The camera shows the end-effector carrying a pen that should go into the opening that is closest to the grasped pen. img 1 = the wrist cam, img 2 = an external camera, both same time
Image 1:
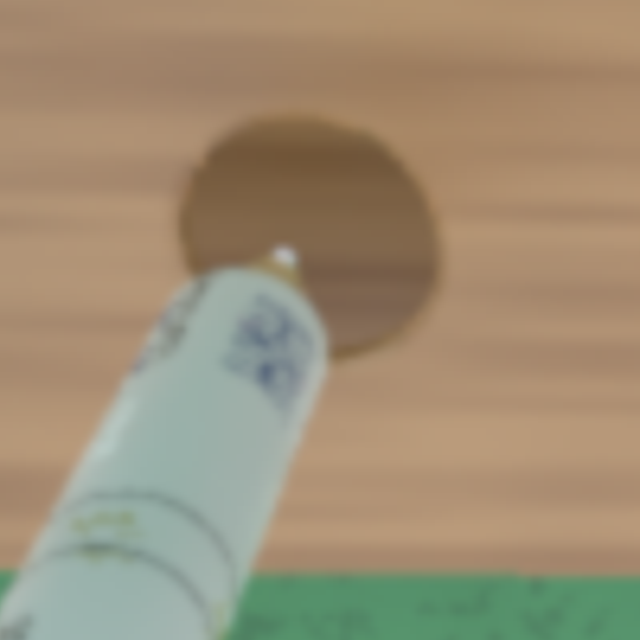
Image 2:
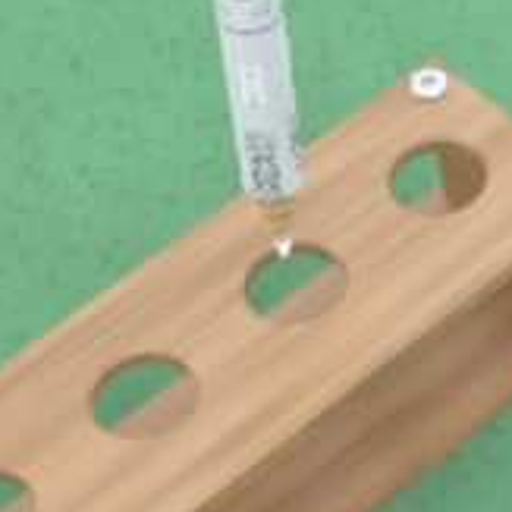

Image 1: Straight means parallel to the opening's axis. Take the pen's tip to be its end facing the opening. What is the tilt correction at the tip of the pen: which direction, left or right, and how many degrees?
Right, 5°

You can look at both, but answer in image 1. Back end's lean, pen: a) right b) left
a

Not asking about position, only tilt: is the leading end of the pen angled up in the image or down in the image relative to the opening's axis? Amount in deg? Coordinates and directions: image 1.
Down, 1 degree

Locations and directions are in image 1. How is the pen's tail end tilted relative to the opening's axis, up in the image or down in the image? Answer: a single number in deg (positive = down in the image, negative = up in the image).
-1

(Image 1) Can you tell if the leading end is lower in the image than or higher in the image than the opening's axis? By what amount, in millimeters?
Higher, 1.1 mm
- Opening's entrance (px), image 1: (307, 244)
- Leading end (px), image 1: (284, 257)
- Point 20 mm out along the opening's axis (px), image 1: (241, 339)
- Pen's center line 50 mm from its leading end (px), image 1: (157, 532)
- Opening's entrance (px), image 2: (294, 281)
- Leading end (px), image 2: (284, 255)
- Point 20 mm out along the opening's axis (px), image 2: (276, 207)
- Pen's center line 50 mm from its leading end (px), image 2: (254, 44)
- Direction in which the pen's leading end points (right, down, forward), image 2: [-0.03, 0.69, 0.72]
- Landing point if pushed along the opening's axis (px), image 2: (290, 277)
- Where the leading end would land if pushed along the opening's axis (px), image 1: (304, 229)

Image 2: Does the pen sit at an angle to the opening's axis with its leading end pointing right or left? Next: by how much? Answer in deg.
Left, 4 degrees

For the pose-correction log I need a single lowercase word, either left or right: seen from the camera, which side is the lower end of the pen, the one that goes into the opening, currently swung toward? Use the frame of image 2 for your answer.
left
